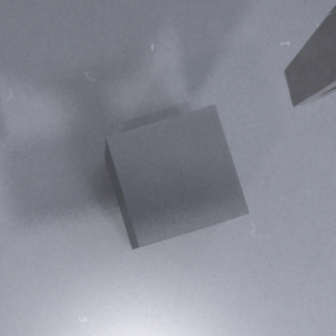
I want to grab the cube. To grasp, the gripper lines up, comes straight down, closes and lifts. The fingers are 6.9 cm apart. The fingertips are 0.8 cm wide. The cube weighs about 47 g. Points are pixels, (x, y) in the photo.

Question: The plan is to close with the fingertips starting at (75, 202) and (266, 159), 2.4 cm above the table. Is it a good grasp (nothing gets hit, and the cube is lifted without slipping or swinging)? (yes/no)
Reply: yes
